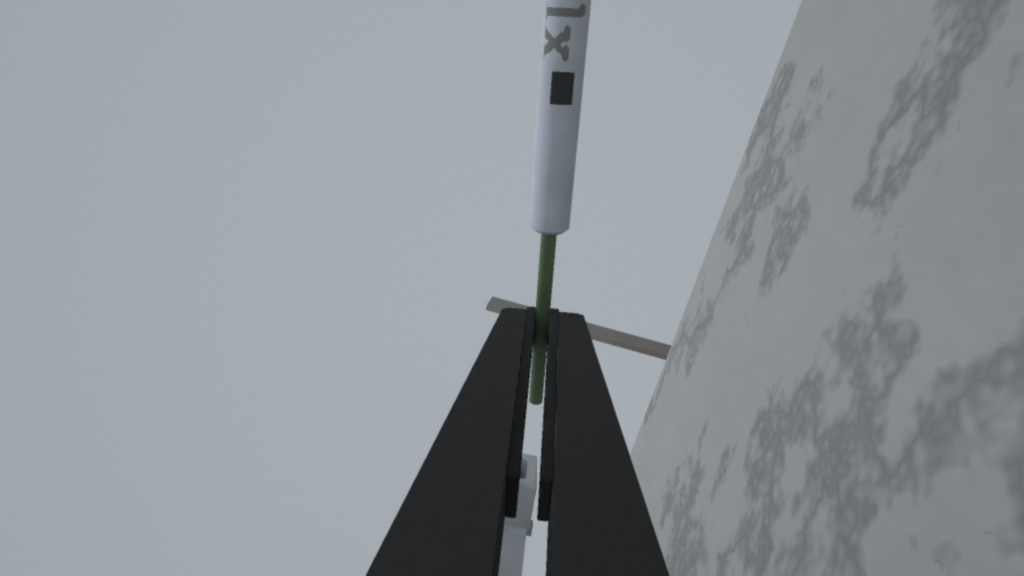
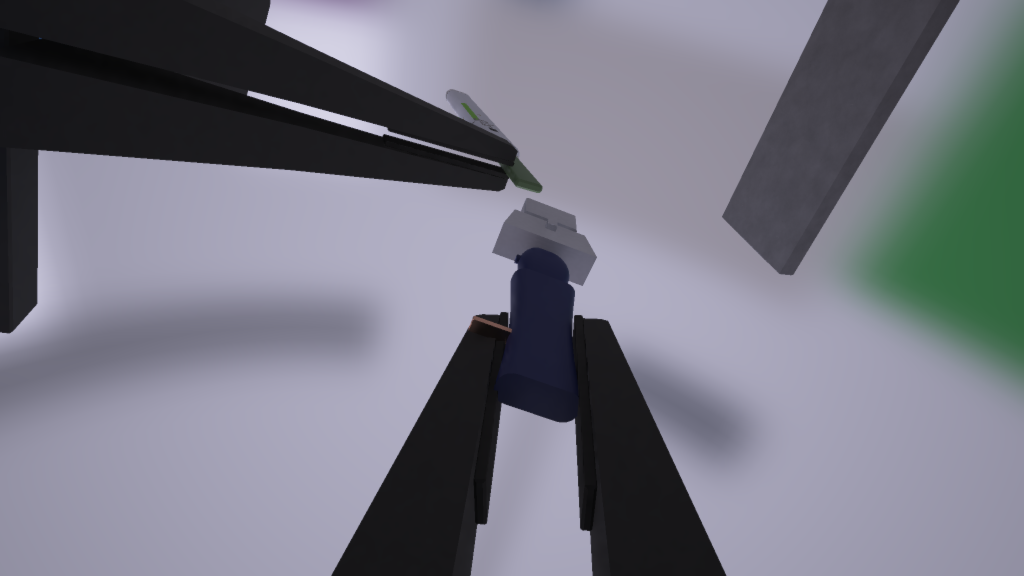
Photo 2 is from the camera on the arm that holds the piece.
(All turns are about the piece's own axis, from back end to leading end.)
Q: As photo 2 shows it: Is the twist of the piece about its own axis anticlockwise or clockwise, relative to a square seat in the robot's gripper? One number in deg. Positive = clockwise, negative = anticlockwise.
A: 20
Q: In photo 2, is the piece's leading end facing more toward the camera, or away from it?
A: away
